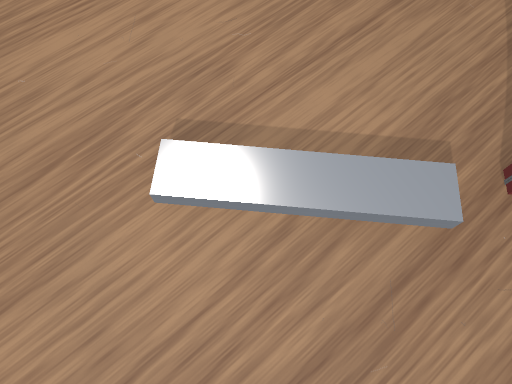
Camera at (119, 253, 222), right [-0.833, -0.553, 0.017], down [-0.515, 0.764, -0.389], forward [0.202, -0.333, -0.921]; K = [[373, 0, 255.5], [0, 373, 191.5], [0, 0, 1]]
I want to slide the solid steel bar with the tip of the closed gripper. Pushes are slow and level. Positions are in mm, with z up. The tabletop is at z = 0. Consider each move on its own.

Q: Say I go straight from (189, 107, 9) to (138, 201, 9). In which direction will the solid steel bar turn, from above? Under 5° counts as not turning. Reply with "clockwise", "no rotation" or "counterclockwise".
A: counterclockwise

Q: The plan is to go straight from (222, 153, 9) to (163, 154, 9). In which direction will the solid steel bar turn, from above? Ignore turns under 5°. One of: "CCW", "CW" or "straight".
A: CCW

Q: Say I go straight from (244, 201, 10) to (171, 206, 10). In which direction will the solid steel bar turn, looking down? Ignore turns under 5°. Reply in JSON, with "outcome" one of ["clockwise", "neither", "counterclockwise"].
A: {"outcome": "counterclockwise"}

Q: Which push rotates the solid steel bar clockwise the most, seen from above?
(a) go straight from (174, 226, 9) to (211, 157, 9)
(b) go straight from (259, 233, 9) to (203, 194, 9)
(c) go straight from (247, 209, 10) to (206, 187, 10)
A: (a)

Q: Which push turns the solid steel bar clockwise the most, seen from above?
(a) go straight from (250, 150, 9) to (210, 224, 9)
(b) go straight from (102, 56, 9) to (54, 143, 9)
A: (b)
